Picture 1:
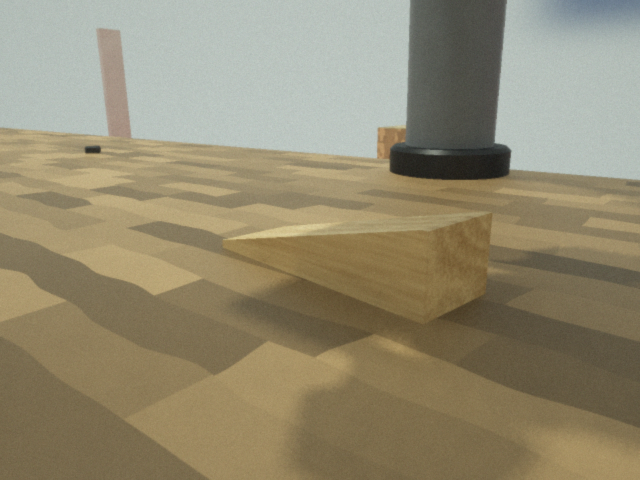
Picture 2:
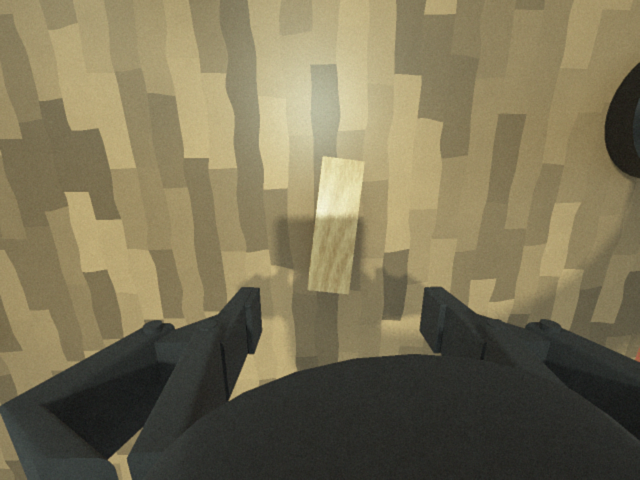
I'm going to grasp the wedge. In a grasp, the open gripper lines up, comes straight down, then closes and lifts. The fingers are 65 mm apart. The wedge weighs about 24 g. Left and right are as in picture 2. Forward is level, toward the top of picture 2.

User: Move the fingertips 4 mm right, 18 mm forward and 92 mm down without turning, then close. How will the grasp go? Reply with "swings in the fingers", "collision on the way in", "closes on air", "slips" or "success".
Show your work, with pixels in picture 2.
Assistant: Open fingertips: (292, 222) and (380, 222)
Their height above the table: 8 mm
Way in: clear.
The fingers overlap it by 8 mm from their tips.
Width at the pads: 31 mm
Once gripped, the pads press on it about 5° from head-on.
Weight: about 24 g
Center of mass: (333, 240), 14 mm horizontally from the middle of where it's gripped
The pads can hold that.
Answer: success
